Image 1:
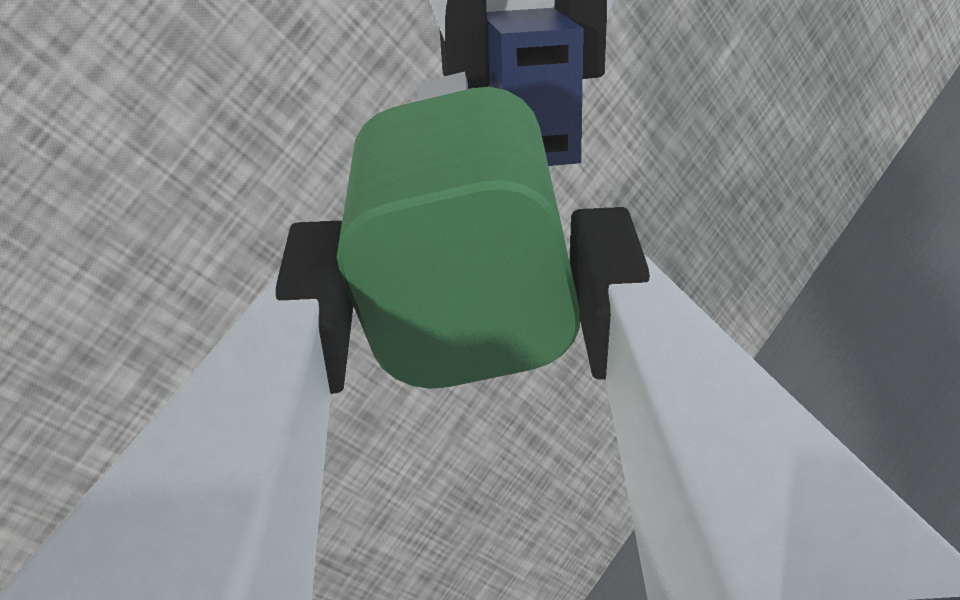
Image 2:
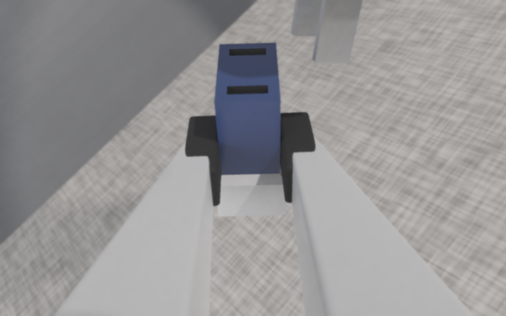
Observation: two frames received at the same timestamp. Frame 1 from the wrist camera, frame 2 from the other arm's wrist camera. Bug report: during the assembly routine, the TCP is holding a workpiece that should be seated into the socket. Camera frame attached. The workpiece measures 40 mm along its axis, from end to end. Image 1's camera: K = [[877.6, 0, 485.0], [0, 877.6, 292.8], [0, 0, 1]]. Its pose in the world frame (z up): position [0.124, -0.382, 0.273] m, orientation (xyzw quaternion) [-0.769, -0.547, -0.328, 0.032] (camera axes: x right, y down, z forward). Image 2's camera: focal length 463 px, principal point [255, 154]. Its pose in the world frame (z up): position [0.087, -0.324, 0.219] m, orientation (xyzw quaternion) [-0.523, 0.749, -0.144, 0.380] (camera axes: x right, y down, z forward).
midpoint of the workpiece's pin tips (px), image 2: [318, 48]
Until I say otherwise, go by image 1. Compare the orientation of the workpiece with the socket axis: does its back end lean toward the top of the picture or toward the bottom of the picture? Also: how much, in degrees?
down, 9.8°
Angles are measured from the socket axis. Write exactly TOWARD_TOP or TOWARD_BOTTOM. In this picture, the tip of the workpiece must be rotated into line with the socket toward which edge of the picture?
TOWARD_BOTTOM
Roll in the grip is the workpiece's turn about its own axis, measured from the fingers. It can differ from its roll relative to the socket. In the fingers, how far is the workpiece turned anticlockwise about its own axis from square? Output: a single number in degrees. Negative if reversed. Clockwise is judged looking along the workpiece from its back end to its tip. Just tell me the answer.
+11.7
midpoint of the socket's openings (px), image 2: [247, 69]
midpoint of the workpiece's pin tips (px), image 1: [454, 124]
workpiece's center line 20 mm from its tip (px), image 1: [458, 197]
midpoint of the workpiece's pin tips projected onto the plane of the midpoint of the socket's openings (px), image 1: [451, 117]
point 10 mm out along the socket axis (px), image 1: [559, 120]
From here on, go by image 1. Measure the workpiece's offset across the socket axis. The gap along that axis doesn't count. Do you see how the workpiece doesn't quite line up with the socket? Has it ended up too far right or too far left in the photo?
It's ended up too far left.
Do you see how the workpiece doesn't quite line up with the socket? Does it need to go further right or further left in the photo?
It needs to go further right.
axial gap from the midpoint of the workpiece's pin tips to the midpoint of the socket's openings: 3.2 mm
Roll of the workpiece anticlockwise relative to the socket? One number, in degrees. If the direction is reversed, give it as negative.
+12.2
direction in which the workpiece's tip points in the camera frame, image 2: [-0.09, 0.83, 0.56]
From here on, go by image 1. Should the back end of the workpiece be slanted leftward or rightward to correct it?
It should be slanted rightward.
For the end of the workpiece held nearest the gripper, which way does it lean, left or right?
left
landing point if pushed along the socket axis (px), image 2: [316, 64]
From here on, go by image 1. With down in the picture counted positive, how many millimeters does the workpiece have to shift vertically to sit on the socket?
-1.8 mm
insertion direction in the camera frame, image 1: [-0.16, -0.44, 0.88]
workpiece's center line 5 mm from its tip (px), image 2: [322, 22]
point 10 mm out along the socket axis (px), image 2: [245, 20]
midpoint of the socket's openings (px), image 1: [542, 101]
